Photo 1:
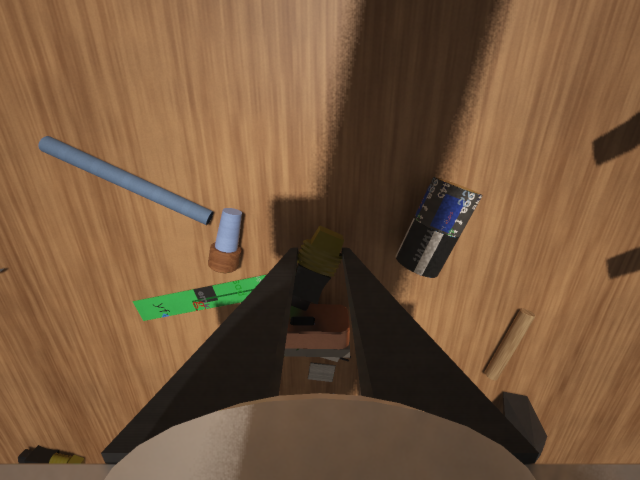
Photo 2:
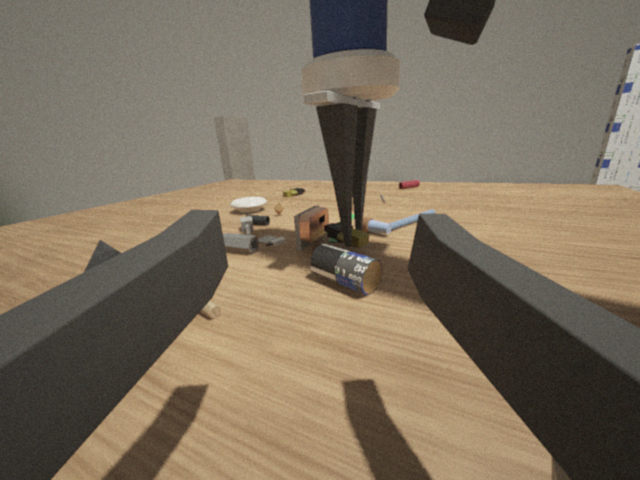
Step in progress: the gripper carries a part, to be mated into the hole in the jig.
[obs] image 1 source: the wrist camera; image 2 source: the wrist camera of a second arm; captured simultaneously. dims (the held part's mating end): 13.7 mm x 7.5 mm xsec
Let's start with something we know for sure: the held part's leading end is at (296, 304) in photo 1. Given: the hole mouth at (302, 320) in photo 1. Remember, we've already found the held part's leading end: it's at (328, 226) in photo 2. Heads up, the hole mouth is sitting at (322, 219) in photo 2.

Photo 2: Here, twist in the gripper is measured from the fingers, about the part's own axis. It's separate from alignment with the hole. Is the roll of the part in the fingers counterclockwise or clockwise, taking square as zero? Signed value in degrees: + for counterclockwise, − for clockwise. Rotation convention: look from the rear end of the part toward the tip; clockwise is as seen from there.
1

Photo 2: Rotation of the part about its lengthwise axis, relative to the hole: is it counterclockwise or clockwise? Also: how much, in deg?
counterclockwise, 1°

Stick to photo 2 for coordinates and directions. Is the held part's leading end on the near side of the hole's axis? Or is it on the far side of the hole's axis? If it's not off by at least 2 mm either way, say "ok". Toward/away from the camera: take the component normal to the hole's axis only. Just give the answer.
far side

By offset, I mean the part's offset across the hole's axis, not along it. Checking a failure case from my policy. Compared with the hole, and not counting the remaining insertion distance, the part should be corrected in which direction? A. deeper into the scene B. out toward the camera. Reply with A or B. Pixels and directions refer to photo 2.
B

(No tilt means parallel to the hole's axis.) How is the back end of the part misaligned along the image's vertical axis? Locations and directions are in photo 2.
Tilted down

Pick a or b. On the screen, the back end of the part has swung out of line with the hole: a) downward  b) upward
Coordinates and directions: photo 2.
a

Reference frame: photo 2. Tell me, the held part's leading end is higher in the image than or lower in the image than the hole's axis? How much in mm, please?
lower, 7.2 mm

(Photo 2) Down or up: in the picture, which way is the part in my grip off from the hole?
down

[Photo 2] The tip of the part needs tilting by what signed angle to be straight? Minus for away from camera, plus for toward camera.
+22°
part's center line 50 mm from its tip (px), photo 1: (331, 233)
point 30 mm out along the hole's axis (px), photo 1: (301, 276)
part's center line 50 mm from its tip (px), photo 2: (363, 240)
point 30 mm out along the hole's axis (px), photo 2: (348, 221)
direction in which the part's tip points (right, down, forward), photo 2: [-0.64, -0.30, 0.71]
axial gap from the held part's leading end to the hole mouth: 5.2 mm
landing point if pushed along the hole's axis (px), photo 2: (324, 226)
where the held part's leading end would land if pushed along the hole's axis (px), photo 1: (297, 311)

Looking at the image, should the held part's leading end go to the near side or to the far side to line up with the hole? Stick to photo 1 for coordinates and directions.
near side

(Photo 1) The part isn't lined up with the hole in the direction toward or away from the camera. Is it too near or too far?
Too far
